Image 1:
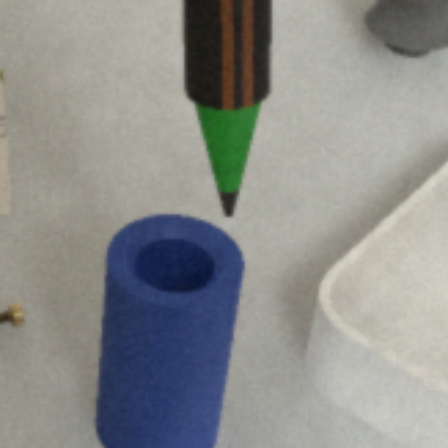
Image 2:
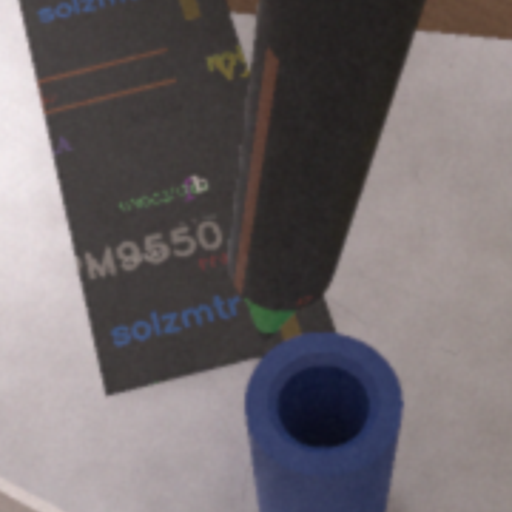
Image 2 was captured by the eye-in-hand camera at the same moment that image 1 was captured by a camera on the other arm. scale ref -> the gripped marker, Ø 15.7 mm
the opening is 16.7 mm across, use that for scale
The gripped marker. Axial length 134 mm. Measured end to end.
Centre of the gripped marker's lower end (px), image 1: (228, 215)
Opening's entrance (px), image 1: (175, 259)
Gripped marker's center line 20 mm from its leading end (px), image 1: (228, 126)
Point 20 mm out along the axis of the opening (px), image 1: (183, 184)
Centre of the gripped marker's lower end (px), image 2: (264, 336)
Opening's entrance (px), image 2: (323, 402)
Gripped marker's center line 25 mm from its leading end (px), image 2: (279, 271)
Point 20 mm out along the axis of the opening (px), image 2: (323, 351)
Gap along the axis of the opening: 17.7 mm
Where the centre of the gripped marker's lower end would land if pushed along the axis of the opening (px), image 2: (268, 381)
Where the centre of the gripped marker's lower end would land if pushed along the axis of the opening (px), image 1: (219, 281)

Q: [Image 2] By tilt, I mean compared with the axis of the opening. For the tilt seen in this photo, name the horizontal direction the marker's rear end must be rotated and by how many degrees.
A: Left, 7°

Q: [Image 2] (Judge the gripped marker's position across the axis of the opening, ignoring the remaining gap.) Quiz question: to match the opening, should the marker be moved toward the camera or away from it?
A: Toward it

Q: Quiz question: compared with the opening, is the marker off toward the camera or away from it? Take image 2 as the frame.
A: Away from it

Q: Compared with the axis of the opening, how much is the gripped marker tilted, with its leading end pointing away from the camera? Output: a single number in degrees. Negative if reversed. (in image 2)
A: 6

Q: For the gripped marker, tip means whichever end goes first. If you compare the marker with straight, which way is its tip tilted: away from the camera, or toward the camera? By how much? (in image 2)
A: Away from the camera, 6 degrees

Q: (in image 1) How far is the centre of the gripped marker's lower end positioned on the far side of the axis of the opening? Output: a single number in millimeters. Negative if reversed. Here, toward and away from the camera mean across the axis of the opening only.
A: -4.9
